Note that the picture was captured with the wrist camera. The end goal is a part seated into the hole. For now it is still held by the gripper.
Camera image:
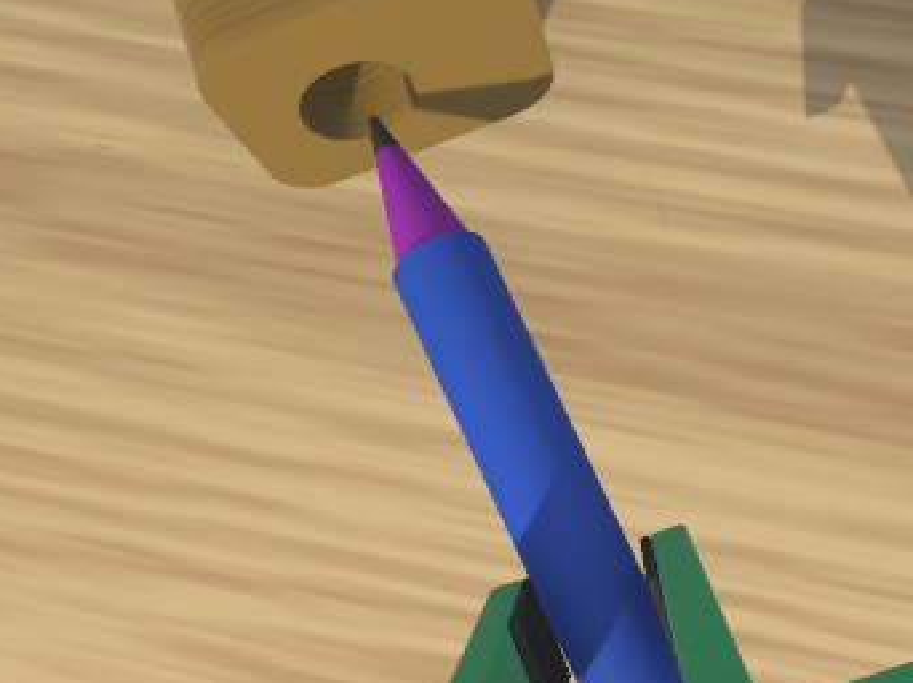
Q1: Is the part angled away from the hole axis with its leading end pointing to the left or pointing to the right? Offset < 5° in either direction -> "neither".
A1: left
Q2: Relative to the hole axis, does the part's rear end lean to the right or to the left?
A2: right
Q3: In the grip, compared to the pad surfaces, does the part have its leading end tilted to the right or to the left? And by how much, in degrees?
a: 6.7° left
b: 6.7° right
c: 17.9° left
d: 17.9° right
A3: a
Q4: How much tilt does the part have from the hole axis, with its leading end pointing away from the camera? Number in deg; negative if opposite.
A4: 0.6
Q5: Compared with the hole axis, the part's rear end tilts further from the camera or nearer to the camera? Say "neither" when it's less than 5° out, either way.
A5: neither
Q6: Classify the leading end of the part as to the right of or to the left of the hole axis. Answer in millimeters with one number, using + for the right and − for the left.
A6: 1.3
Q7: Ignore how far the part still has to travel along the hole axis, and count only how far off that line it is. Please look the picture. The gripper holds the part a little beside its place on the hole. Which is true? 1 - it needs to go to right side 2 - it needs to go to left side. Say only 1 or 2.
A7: 2
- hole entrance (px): (358, 102)
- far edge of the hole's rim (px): (369, 137)
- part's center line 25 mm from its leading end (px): (435, 254)
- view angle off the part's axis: 55.9°
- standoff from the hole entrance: 3.5 mm
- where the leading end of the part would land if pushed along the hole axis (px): (366, 99)
